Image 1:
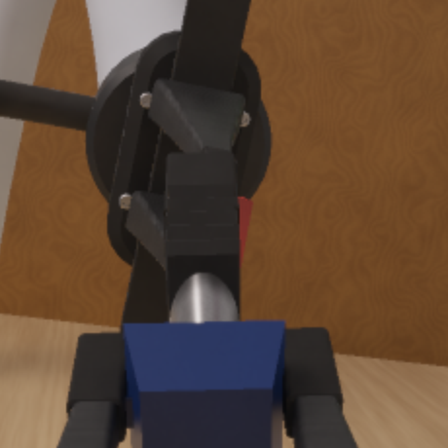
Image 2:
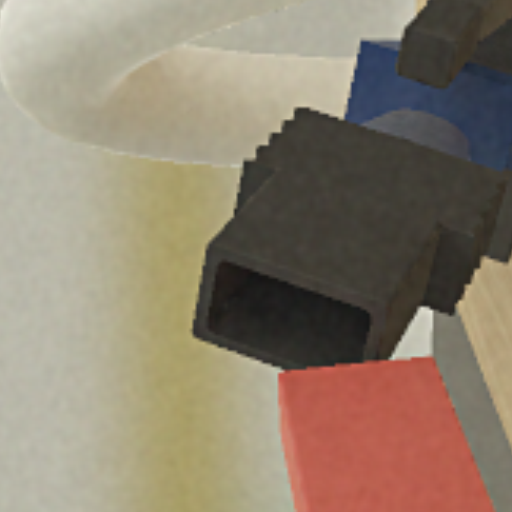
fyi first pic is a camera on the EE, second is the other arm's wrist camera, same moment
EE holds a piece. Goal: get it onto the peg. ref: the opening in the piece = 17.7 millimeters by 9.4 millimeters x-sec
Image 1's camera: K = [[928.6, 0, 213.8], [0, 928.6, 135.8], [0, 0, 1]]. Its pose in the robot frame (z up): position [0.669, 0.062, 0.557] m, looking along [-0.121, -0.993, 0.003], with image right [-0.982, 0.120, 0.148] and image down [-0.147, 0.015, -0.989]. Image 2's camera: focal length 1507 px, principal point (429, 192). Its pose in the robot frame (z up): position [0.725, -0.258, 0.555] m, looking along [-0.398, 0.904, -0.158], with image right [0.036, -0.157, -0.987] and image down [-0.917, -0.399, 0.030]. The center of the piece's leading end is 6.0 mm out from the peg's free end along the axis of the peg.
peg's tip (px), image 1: (225, 238)
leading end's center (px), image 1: (201, 201)
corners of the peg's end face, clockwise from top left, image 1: (212, 192), (253, 200), (238, 283), (196, 276)
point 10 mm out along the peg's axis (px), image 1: (232, 242)
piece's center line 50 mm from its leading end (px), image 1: (205, 369)
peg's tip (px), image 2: (357, 398)
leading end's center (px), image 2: (287, 321)
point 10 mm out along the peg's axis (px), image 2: (344, 351)
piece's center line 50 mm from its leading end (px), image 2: (415, 148)
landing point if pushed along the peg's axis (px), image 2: (293, 348)
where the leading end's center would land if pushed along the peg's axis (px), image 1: (198, 199)
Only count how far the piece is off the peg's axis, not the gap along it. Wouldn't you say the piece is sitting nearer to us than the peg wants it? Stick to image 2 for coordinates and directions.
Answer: Yes
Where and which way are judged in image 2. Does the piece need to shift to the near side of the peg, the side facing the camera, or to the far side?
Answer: far
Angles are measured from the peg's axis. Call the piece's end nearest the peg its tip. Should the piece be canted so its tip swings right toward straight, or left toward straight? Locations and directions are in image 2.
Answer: Right
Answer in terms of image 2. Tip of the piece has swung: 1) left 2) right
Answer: 1
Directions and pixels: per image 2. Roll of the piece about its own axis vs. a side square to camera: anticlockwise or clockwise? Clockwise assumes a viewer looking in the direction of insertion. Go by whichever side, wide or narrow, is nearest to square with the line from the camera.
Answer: clockwise
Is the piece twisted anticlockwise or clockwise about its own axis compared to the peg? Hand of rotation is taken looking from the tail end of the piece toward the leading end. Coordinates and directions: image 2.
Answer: anticlockwise
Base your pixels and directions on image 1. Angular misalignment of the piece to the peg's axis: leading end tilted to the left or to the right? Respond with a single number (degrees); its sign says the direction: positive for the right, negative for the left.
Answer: 5
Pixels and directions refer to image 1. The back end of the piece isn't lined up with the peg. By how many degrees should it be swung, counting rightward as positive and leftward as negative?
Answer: +5°
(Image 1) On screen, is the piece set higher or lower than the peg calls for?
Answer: higher
